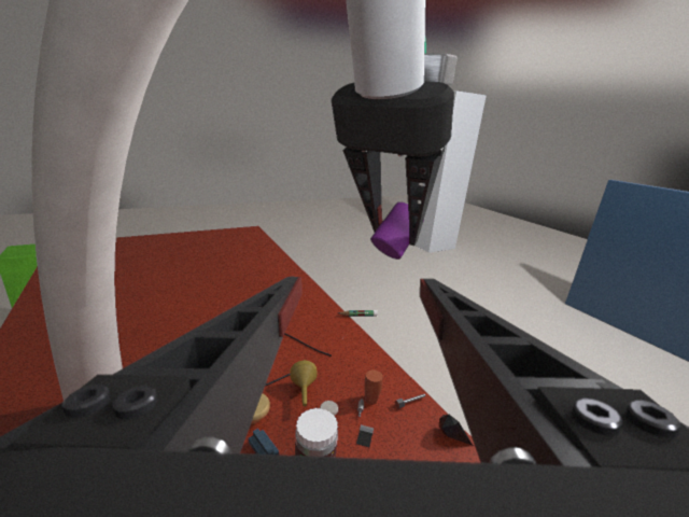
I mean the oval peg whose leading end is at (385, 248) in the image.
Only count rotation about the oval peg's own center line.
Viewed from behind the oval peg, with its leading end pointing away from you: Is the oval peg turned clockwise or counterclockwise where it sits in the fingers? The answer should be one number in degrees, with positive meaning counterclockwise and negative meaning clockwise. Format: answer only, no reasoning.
30

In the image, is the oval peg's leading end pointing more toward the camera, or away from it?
toward

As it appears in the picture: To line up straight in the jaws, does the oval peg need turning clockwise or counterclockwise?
counterclockwise

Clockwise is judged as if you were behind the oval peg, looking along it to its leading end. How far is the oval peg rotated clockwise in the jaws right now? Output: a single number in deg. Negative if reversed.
-30
